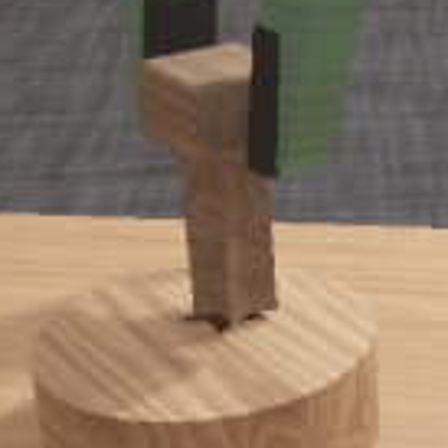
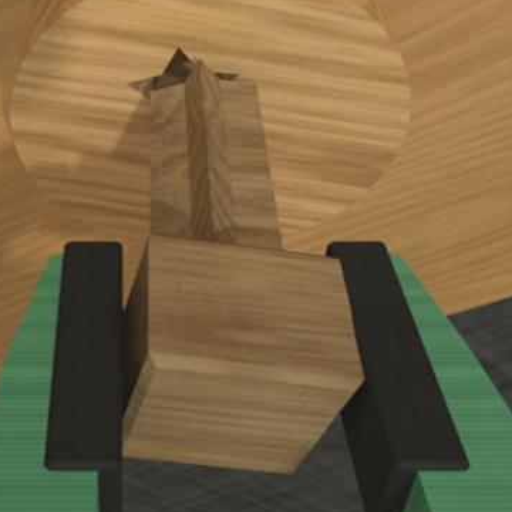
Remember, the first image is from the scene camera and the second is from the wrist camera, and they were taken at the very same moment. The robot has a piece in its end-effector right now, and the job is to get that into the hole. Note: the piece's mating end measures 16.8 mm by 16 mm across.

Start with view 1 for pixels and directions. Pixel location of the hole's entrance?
(225, 312)

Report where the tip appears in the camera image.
(237, 305)

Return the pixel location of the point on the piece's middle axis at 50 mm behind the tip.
(216, 70)

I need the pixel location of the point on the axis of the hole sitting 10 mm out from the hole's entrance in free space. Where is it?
(221, 268)

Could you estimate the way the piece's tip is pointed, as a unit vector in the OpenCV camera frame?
[-0.01, 0.91, 0.40]

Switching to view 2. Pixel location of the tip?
(203, 99)

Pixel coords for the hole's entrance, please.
(183, 92)

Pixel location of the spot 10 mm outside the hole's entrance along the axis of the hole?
(185, 136)

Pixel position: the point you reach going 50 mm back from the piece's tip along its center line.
(229, 412)

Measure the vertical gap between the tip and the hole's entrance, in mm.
2.4 mm

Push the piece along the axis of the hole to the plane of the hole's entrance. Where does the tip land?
(203, 89)

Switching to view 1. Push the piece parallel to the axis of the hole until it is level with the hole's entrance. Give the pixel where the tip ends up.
(238, 315)

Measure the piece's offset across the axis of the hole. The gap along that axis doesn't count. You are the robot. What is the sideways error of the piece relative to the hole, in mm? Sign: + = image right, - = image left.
+2.5 mm

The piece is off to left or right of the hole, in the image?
Right

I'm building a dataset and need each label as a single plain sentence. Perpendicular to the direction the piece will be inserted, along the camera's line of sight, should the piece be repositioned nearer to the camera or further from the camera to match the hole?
It should be repositioned further from the camera.

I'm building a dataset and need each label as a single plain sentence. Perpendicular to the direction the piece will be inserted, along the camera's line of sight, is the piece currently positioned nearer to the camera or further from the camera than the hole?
It is positioned nearer to the camera.

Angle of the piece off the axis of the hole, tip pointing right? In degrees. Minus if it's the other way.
-0.2
